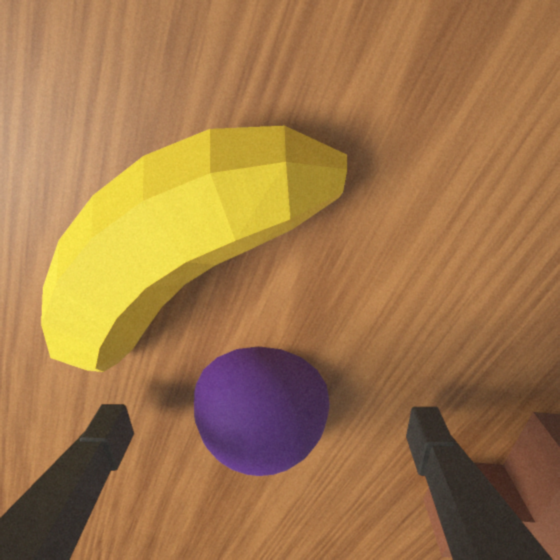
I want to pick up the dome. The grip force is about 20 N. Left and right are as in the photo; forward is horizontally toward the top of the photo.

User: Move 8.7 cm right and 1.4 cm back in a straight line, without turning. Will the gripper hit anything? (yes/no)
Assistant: yes
